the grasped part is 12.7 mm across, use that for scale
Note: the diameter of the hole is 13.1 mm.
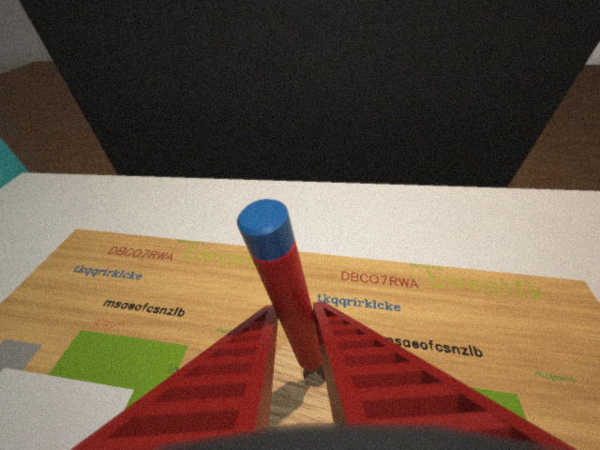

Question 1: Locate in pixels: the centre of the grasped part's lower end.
x=315, y=371
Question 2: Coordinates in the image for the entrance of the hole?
x=314, y=372
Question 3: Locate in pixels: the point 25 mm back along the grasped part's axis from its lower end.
x=309, y=353
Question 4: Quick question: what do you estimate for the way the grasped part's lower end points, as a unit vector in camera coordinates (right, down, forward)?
[0.15, 0.70, 0.70]
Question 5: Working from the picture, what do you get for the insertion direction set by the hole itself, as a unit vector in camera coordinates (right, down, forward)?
[0.01, 0.71, 0.70]
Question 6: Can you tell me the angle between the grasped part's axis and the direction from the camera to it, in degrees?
18.2
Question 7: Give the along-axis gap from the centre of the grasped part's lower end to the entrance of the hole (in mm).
5.9
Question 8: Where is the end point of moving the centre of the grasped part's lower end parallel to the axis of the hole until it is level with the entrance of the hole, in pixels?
x=315, y=375
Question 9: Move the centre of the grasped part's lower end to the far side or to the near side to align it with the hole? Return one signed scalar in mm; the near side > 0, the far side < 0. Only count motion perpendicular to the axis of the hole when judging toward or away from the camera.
-1.4
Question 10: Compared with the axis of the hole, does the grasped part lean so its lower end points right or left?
right
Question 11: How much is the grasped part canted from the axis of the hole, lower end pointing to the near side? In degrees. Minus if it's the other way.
-1.2
